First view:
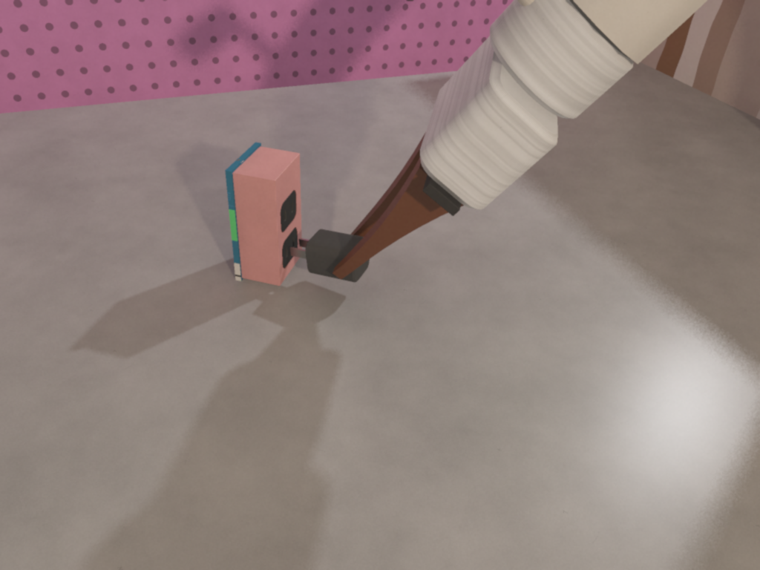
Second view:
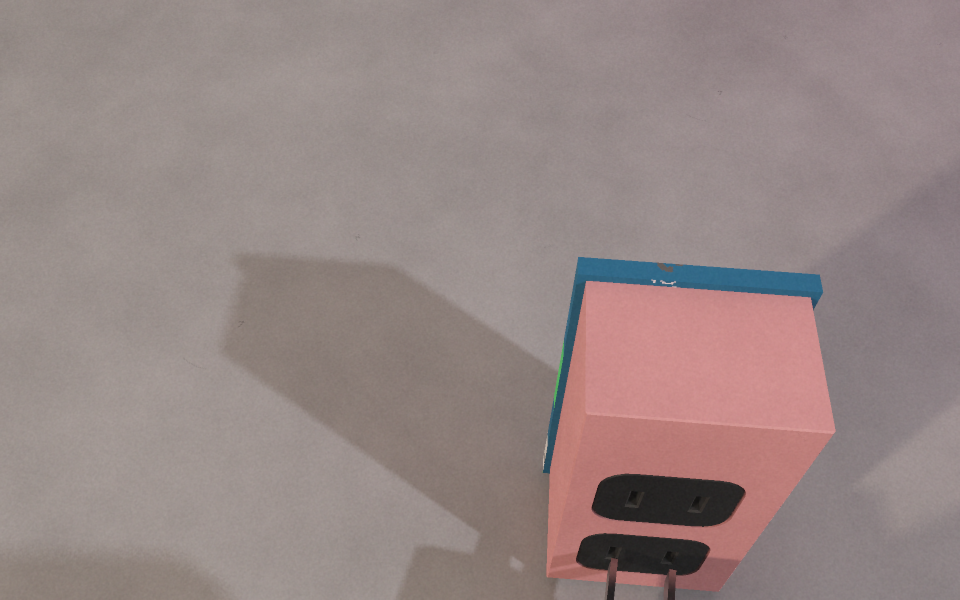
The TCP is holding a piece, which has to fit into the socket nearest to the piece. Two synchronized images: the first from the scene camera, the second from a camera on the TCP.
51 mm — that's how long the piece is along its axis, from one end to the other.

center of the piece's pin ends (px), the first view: (294, 246)
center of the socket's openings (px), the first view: (290, 247)
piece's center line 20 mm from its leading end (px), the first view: (320, 251)
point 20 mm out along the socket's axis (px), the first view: (317, 253)
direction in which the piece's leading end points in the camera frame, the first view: [-0.92, -0.20, 0.33]
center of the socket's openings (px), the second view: (641, 555)
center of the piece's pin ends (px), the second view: (641, 568)
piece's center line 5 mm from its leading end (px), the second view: (639, 590)
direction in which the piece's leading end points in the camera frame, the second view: [0.20, -0.73, 0.66]
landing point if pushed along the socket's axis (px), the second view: (640, 552)
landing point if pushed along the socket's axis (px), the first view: (289, 245)
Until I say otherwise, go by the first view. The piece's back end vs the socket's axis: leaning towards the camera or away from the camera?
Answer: towards
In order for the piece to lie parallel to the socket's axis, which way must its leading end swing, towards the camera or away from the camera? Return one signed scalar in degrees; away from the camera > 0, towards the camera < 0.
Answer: -8.5
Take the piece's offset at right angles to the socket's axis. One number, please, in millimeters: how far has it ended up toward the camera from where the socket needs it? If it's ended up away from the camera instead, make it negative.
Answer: +1.6 mm
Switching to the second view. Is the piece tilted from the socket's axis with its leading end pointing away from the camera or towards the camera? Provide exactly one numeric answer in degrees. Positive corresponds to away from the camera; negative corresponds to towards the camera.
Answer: 6.1
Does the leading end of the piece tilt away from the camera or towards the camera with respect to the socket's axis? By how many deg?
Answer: 6.1 deg away
